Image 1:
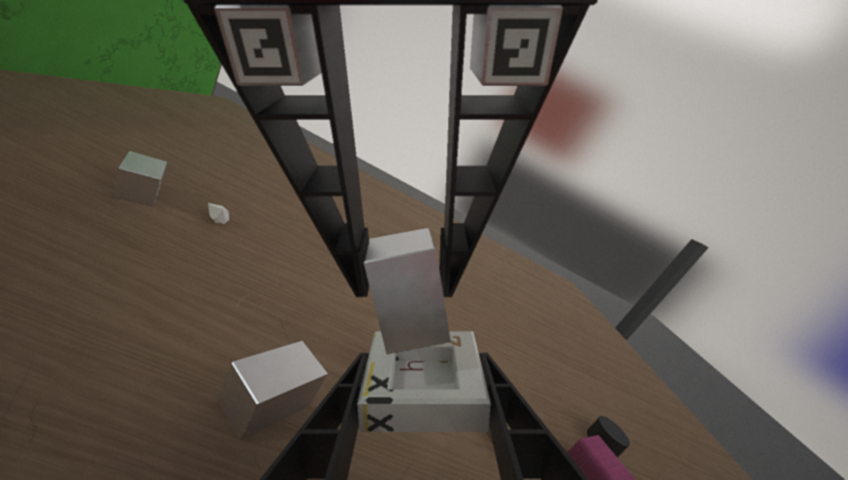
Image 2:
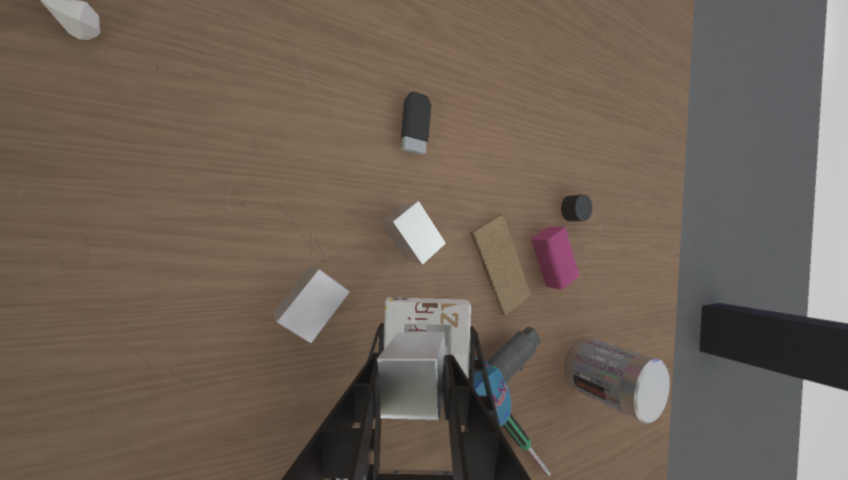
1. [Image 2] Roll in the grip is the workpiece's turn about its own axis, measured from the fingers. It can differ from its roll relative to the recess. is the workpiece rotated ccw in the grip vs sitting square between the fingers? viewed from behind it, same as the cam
yes
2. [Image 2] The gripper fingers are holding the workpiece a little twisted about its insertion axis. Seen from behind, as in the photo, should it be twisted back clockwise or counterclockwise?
Clockwise
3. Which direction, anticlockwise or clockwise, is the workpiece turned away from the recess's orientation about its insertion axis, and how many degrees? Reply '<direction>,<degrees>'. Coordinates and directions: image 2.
anticlockwise,5.0
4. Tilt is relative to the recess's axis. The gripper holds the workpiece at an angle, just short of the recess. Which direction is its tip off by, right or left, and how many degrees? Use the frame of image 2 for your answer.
Right, 9.4 degrees
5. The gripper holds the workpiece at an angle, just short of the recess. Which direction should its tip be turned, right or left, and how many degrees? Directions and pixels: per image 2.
Left, 9.4 degrees
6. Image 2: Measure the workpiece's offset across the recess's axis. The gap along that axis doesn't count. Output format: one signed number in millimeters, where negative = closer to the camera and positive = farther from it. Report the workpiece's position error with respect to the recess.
-1.7
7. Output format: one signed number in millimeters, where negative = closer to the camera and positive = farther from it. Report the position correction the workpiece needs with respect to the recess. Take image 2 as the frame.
1.7
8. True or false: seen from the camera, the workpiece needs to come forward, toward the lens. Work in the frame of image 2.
False
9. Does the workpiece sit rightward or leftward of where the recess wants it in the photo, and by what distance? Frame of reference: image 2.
Leftward, 2.9 mm
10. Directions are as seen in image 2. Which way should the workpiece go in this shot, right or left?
It should go right.
